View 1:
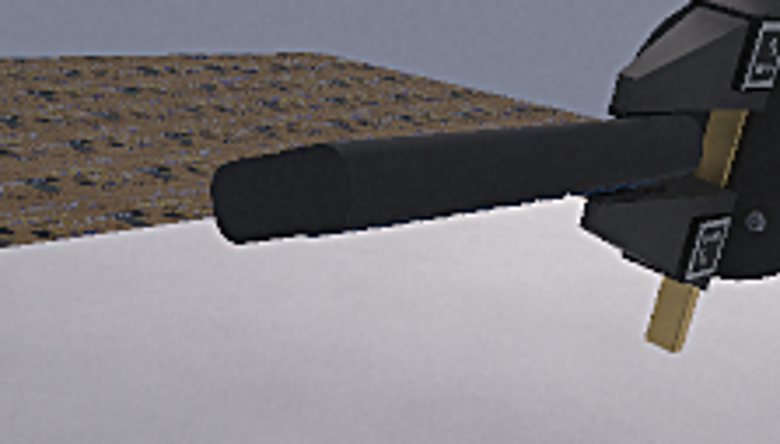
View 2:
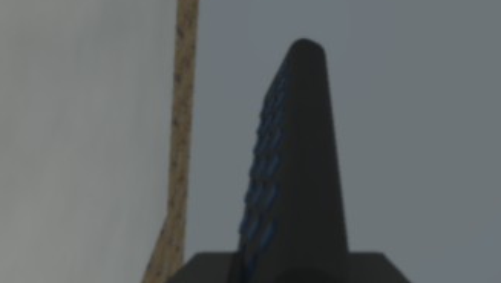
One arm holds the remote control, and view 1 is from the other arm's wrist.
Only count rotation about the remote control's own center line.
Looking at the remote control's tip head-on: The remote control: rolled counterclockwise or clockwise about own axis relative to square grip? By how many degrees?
26.0° counterclockwise
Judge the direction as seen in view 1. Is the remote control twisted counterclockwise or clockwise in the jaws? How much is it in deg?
26.0° counterclockwise
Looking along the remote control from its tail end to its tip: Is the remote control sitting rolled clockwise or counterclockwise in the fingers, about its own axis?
clockwise
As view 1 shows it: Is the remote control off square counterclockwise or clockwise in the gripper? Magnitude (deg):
26.0° counterclockwise
